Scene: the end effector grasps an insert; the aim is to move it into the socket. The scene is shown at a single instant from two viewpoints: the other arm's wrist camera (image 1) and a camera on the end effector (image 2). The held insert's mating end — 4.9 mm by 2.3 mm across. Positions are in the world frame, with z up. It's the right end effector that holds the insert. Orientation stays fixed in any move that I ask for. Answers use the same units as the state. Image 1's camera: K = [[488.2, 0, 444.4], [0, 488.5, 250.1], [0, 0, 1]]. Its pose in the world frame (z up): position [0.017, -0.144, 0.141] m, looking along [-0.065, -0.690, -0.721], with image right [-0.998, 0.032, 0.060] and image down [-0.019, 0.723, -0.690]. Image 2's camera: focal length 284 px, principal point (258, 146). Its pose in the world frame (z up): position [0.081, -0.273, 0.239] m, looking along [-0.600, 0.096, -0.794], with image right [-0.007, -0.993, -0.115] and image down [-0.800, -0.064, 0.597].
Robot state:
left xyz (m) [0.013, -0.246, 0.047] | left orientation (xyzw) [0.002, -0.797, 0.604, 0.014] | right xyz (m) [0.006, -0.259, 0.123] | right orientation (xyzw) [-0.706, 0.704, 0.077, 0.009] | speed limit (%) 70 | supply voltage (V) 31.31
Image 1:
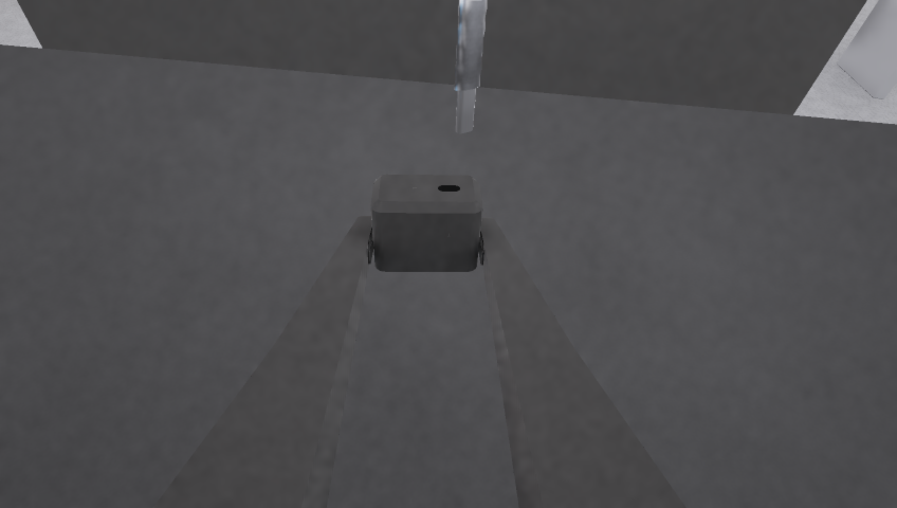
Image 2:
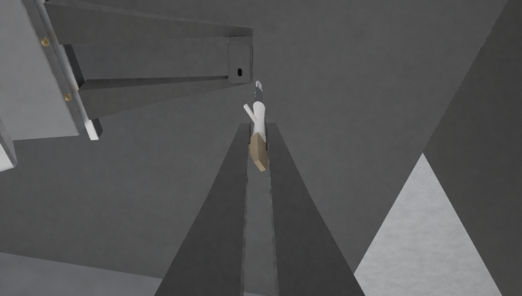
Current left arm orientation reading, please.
[0.002, -0.797, 0.604, 0.014]
